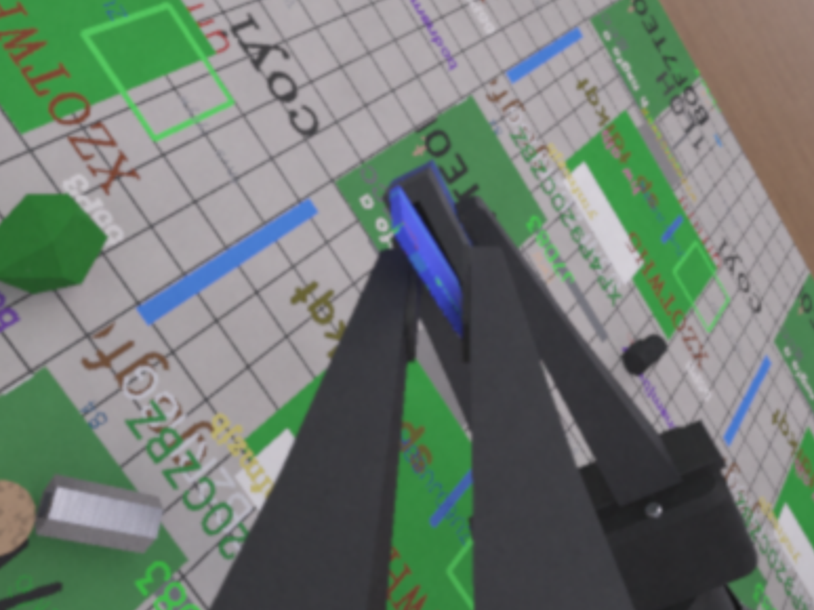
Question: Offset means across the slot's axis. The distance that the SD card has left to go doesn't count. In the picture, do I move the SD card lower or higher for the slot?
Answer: Move it lower in the picture.
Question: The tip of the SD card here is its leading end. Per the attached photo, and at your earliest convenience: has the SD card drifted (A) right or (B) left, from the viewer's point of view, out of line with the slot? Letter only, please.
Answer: B
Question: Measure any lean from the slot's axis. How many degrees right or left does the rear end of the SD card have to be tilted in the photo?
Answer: 6° left.
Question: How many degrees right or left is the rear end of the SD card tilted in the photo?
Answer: 6° right.
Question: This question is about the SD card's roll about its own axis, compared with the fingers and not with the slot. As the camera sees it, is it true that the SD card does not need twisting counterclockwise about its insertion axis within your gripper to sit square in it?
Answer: Yes
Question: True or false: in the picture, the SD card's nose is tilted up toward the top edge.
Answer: True
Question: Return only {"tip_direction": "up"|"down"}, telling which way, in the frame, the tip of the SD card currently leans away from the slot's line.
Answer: {"tip_direction": "up"}
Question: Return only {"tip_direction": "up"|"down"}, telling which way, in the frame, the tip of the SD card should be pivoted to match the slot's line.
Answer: {"tip_direction": "down"}
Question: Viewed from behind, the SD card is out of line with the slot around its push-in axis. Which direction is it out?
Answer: Counterclockwise
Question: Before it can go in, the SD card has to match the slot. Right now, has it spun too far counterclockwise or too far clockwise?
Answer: counterclockwise
